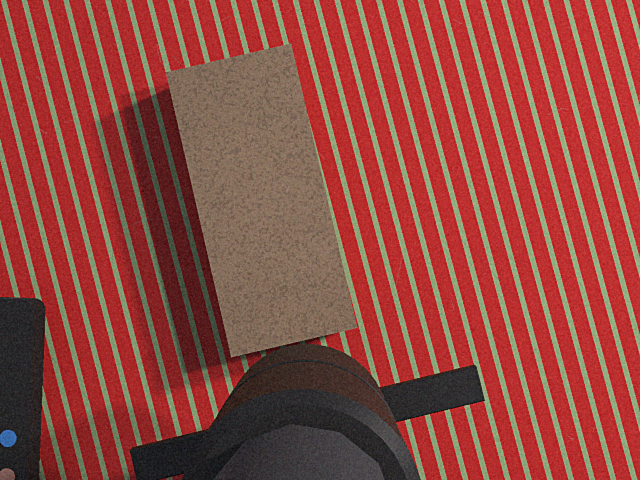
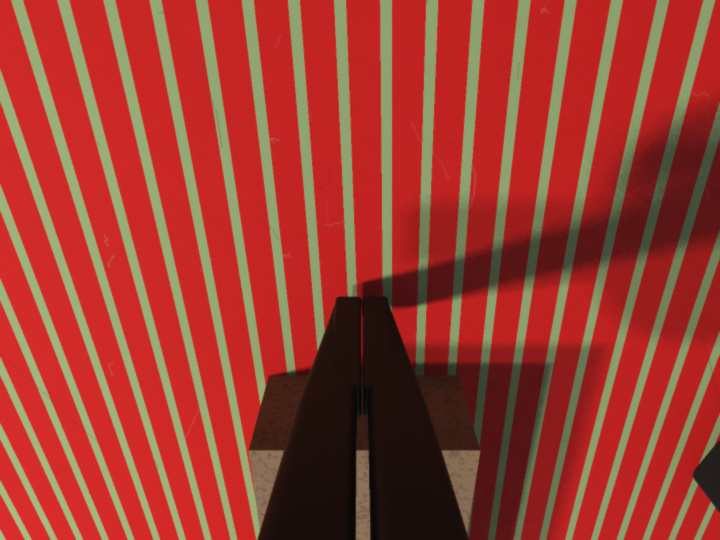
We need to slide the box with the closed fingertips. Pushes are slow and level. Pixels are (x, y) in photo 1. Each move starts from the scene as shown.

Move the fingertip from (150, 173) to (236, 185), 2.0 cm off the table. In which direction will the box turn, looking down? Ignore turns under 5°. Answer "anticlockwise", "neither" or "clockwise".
clockwise

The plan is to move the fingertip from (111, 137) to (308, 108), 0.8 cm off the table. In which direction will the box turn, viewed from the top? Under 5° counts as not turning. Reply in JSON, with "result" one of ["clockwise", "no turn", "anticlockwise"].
{"result": "clockwise"}

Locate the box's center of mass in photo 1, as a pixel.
(263, 201)
